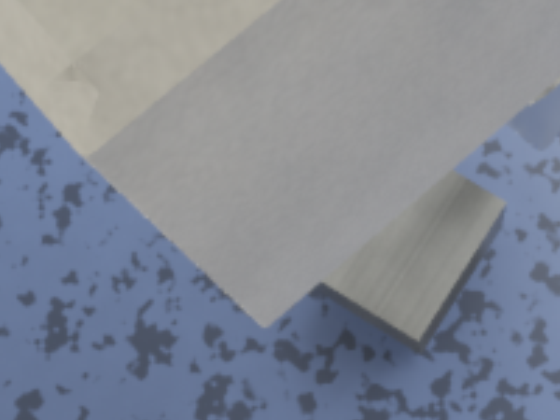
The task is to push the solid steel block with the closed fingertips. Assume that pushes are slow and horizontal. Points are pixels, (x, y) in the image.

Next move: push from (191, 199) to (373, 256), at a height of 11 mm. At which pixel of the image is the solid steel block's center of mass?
(412, 251)

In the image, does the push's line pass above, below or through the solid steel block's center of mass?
Below it

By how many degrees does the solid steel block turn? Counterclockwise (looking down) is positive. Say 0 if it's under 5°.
21
